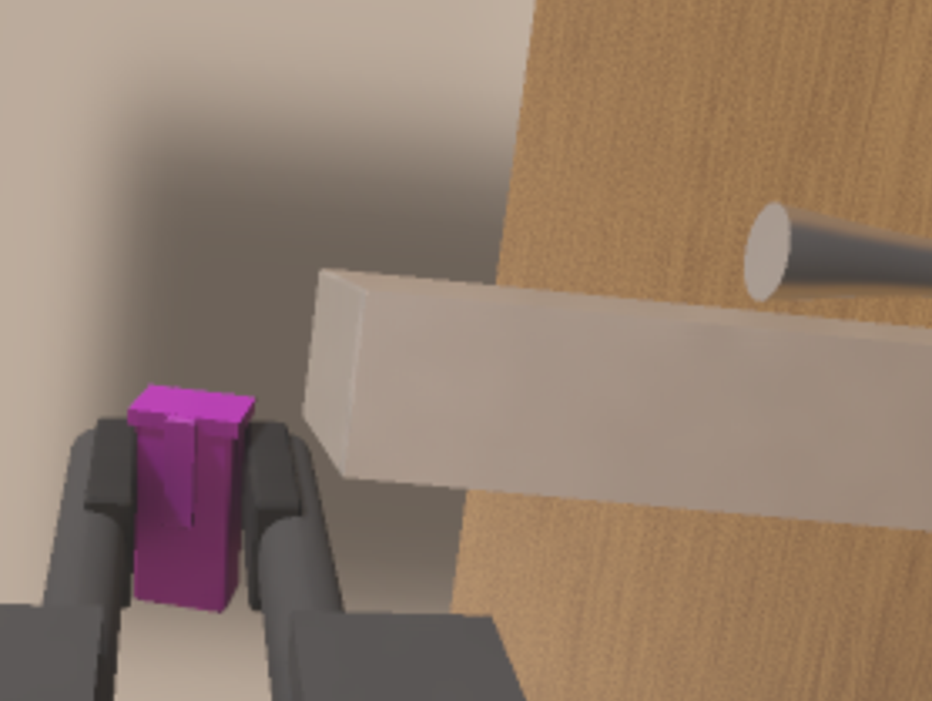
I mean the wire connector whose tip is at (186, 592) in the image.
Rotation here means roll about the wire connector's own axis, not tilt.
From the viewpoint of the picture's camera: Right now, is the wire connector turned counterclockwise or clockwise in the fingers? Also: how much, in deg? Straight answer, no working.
16 degrees clockwise

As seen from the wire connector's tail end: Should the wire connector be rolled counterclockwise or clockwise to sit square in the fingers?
counterclockwise

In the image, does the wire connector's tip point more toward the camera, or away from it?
away

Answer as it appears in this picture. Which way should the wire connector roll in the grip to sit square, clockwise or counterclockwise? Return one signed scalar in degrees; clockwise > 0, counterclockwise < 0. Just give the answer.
-16

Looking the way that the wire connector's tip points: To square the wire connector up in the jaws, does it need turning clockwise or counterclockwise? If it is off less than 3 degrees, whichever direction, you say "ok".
counterclockwise
